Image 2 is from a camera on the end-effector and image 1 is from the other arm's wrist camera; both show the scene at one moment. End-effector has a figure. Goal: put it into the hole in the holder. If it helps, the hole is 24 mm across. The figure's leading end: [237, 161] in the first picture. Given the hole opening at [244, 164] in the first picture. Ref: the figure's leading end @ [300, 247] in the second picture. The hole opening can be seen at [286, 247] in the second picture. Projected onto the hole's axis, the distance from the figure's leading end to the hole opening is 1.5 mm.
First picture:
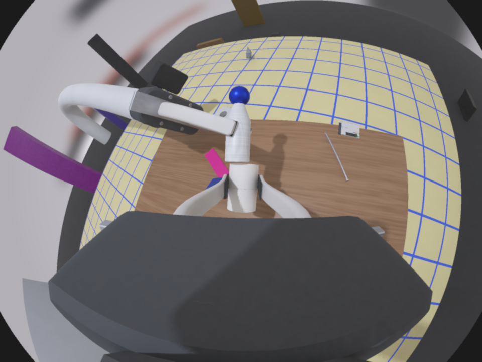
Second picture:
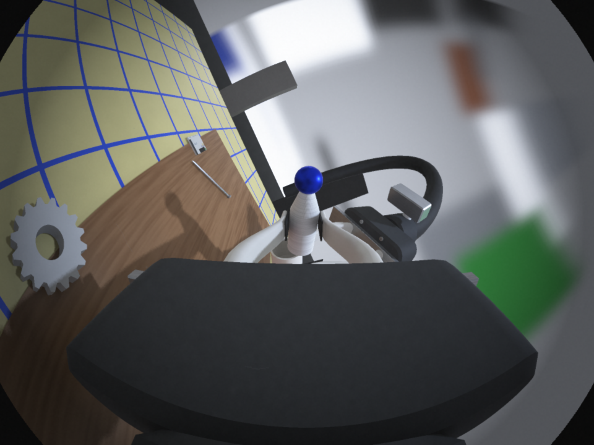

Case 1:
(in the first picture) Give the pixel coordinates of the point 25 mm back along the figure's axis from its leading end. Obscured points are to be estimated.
[238, 133]
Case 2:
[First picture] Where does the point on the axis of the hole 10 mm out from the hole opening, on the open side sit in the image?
[244, 154]
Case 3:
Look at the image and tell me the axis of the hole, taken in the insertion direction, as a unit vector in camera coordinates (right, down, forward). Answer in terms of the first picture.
[-0.06, 1.00, 0.04]
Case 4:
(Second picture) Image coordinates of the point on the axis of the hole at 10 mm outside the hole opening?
[285, 239]
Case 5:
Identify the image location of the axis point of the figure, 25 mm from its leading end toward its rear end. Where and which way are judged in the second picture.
[303, 223]
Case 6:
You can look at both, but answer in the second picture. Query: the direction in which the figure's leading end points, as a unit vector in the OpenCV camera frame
[-0.08, 0.80, 0.59]
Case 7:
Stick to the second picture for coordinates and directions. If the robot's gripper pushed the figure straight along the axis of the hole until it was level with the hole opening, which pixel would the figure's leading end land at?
[300, 248]
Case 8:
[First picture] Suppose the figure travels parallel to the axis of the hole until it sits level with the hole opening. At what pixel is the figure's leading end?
[237, 163]
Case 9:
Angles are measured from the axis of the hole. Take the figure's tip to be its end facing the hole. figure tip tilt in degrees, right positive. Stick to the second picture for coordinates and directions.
-6
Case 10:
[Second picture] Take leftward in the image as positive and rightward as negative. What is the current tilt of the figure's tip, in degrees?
6°
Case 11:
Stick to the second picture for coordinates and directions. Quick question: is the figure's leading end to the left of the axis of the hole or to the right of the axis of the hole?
right
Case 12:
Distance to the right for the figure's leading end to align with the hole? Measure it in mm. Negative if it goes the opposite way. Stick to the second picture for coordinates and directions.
-11.7
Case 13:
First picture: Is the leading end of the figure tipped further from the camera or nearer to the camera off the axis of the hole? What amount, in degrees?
6 degrees further
